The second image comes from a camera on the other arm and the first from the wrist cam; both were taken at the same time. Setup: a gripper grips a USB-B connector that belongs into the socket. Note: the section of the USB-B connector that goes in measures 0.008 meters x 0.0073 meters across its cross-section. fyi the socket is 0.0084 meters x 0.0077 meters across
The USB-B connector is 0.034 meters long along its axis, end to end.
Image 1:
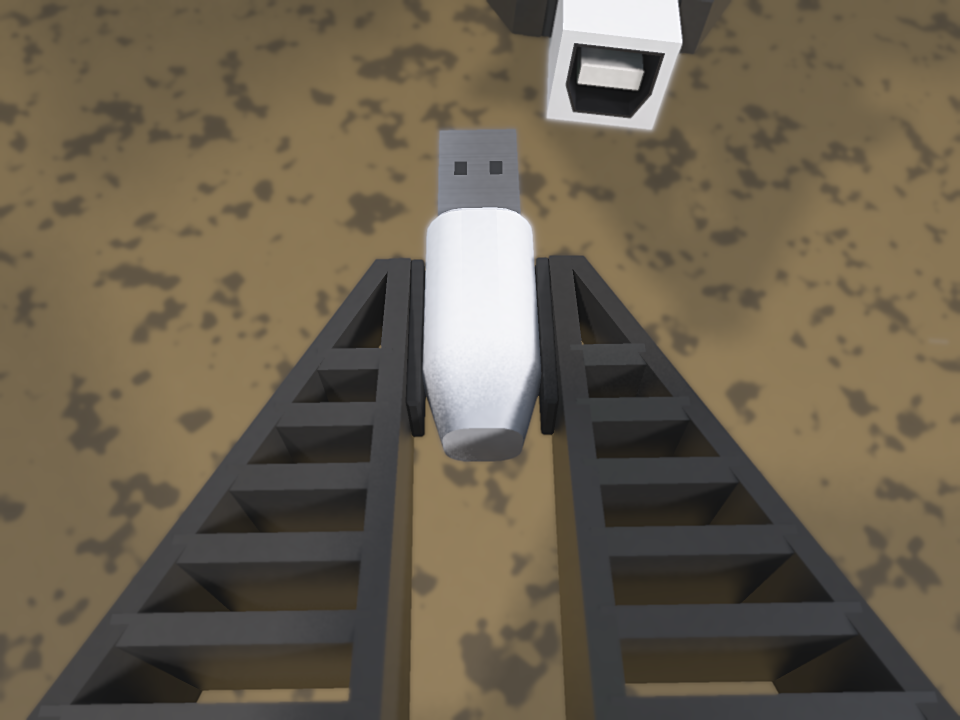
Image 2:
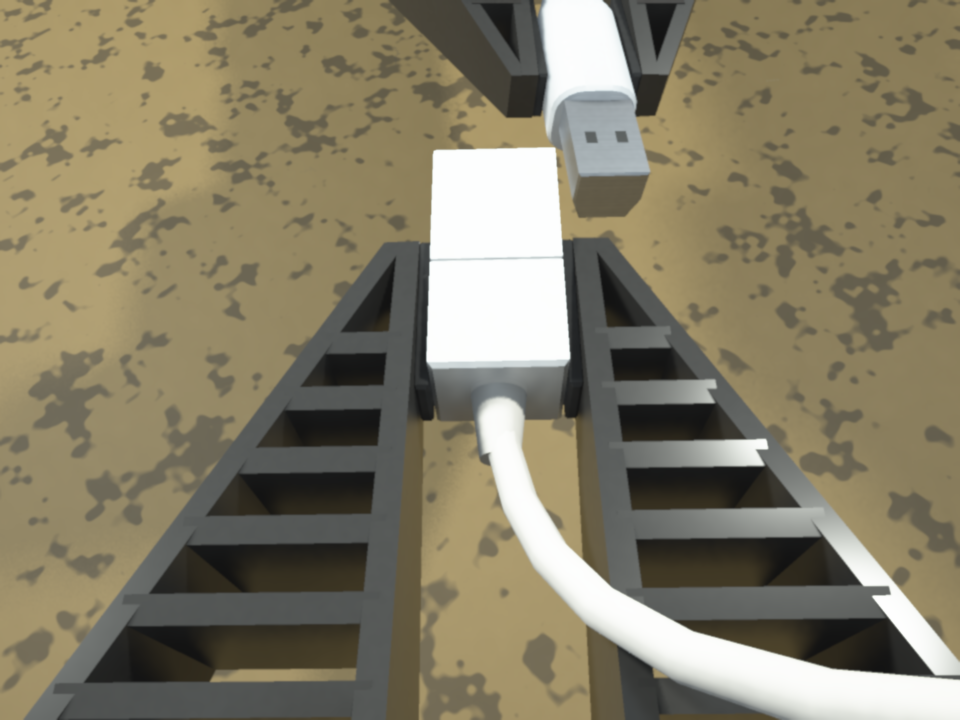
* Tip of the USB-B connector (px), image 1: (478, 153)
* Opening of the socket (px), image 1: (610, 82)
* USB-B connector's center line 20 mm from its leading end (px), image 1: (480, 307)
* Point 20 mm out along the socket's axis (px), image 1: (615, 229)
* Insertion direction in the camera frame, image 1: [0.07, -0.84, 0.53]
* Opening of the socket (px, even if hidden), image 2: (494, 188)
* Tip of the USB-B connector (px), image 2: (608, 197)
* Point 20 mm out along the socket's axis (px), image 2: (492, 56)
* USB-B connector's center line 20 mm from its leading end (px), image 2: (581, 78)
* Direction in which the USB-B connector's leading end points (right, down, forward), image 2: [0.08, 0.85, -0.51]
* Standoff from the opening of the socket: 4.7 mm
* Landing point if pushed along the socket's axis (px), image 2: (612, 229)
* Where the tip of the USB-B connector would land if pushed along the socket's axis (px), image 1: (481, 123)
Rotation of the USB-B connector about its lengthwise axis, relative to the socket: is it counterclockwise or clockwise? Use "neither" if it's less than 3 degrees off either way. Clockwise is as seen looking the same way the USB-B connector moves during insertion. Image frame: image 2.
Counterclockwise
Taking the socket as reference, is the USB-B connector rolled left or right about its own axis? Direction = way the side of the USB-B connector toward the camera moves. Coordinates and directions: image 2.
Right
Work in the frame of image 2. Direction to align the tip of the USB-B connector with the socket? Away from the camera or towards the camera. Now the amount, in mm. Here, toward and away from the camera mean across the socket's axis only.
8.4 mm towards
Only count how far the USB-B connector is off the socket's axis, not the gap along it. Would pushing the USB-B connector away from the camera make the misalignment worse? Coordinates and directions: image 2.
Yes
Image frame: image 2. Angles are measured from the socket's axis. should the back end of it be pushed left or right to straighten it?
right
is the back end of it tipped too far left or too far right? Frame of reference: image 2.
left
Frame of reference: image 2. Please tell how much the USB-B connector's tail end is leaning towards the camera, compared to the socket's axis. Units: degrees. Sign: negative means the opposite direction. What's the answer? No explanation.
-1
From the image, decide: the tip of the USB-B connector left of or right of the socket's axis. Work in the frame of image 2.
Right
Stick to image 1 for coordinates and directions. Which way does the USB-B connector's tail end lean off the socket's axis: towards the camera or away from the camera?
Away
